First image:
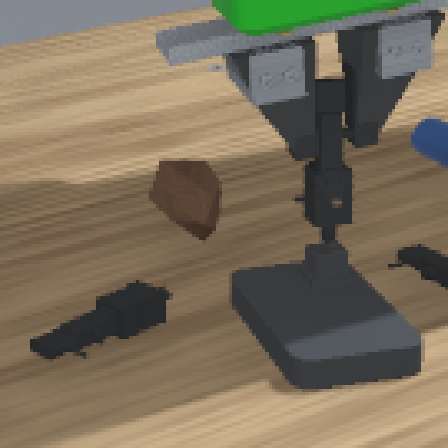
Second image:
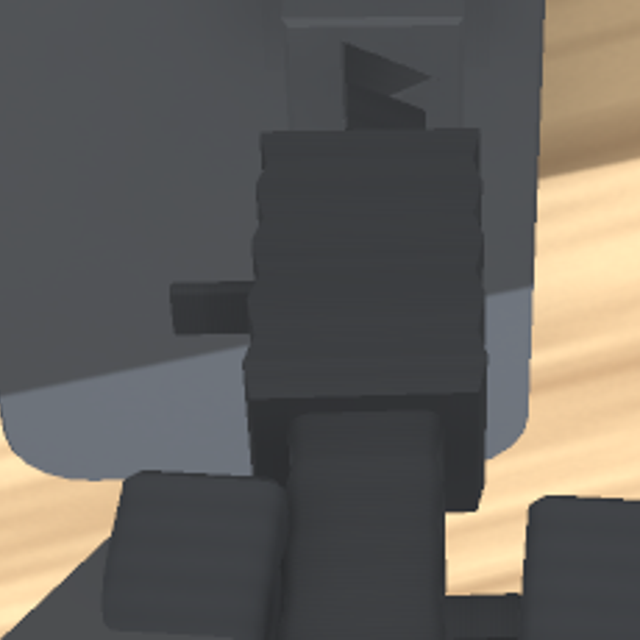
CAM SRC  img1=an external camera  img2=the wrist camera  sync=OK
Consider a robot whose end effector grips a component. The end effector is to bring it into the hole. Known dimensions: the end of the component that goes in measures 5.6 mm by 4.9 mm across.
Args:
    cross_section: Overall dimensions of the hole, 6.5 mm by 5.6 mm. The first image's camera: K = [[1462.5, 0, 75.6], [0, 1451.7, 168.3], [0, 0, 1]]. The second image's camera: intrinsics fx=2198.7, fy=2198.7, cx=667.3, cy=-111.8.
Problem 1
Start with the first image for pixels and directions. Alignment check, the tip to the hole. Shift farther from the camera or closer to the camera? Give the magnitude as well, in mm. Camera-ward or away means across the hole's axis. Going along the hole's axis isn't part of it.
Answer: 0.0 mm

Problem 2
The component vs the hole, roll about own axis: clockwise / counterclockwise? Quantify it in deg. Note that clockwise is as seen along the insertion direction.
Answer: 0°

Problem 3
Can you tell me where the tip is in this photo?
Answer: [327, 240]

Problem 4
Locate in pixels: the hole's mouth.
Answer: [327, 247]

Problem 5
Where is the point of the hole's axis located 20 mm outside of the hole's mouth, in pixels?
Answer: [327, 191]

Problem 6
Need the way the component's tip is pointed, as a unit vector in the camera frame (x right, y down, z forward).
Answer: [0.05, 0.94, 0.33]

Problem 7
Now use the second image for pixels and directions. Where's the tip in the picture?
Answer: [374, 110]

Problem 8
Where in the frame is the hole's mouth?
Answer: [374, 80]

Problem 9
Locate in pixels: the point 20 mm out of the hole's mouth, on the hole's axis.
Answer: [370, 324]

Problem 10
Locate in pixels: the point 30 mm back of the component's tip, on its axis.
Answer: [366, 511]

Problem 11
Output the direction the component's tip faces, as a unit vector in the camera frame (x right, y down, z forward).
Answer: [-0.09, -0.63, 0.77]

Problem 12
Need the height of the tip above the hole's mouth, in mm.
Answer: 2.7 mm

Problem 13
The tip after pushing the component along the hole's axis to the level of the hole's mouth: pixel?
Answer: [374, 80]

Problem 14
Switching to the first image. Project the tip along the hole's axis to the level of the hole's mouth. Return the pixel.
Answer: [327, 247]

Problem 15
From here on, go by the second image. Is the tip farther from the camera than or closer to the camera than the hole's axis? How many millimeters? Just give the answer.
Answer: 0.0 mm

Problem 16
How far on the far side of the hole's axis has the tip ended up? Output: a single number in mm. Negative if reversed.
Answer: 0.0
